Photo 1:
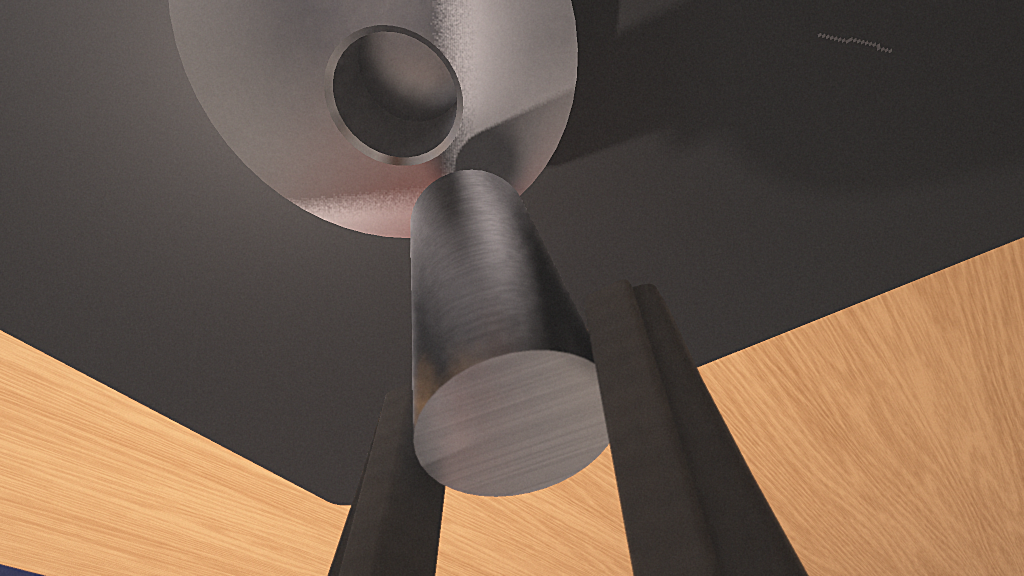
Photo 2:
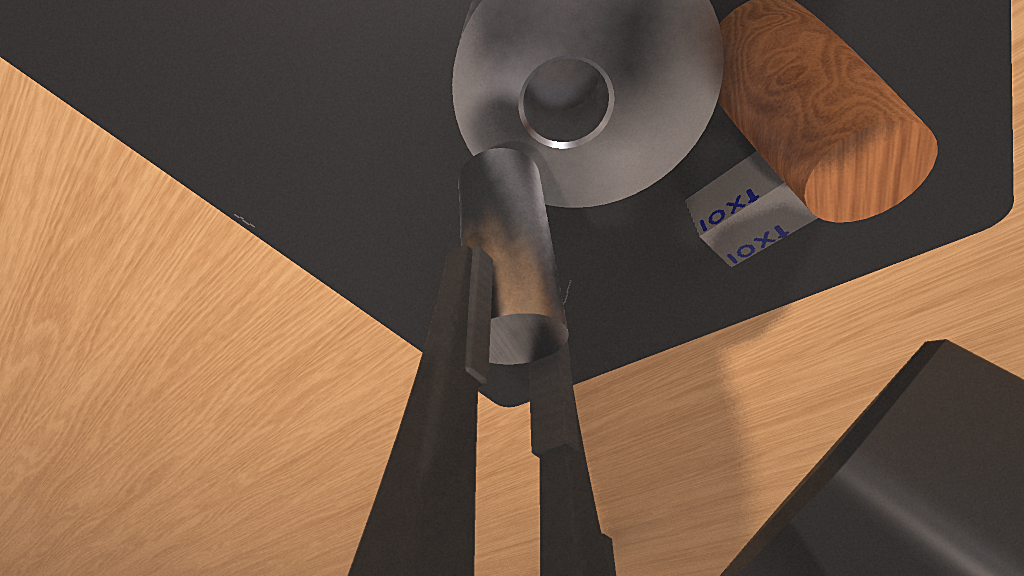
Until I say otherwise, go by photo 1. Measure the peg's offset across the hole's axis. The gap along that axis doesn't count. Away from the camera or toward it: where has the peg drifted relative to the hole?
Away from it
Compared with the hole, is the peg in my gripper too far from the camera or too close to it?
It's too far from the camera.
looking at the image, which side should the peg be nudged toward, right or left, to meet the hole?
left
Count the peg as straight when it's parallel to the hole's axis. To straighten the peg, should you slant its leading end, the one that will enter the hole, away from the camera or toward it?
toward
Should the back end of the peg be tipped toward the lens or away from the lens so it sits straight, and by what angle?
Away from the lens, 8.8°
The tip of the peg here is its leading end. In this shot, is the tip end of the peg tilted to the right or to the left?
It's tilted to the left.
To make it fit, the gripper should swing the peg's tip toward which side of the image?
Right
